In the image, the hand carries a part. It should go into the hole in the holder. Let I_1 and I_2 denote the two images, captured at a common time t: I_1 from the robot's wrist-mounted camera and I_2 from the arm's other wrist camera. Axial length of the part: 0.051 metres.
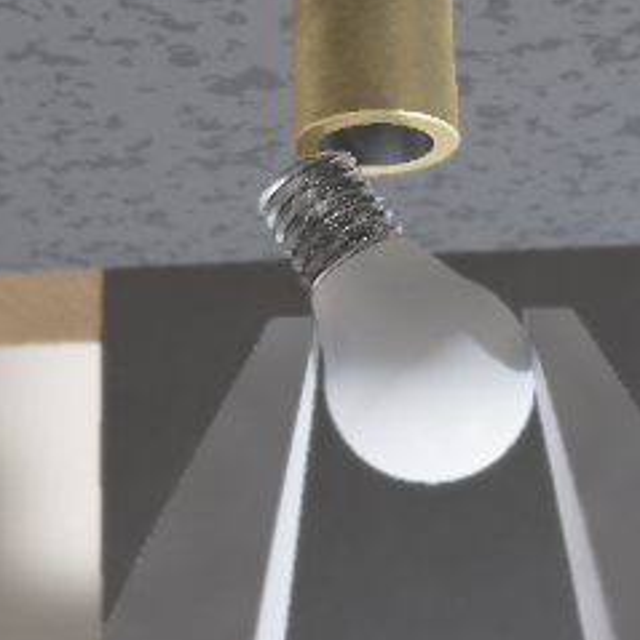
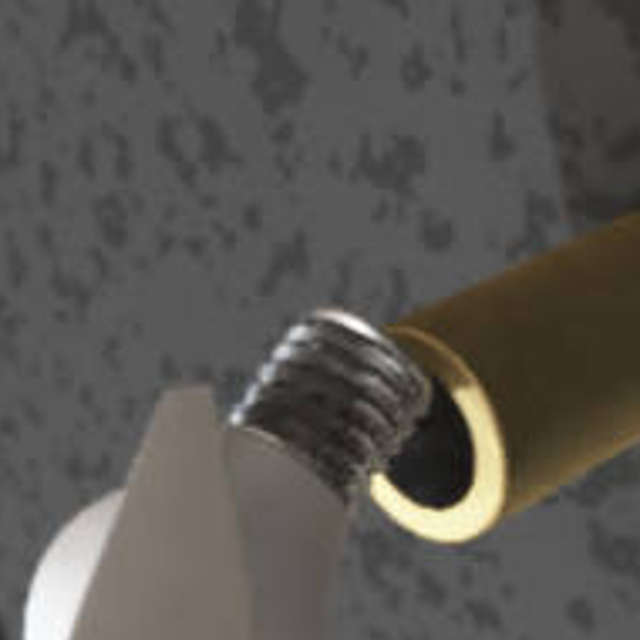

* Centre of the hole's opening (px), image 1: (376, 146)
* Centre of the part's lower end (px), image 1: (303, 180)
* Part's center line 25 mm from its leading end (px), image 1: (389, 315)
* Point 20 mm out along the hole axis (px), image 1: (380, 271)
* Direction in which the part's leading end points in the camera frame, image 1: [-0.53, -0.82, 0.22]
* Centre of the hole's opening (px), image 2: (416, 437)
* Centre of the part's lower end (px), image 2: (367, 357)
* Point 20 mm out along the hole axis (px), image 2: (283, 506)
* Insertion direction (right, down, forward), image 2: [0.76, -0.39, 0.52]
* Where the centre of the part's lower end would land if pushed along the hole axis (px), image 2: (400, 341)
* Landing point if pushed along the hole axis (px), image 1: (303, 150)

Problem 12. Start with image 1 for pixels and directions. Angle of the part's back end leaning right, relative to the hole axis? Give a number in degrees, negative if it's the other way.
+30

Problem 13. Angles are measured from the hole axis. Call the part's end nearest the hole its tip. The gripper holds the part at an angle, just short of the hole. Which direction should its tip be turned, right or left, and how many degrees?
Right, 30 degrees

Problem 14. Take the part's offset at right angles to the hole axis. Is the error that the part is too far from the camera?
Yes

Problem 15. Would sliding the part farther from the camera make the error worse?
Yes

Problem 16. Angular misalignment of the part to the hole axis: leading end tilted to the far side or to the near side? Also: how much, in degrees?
4° to the far side

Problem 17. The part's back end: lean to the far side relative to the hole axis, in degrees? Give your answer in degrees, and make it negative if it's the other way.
-4
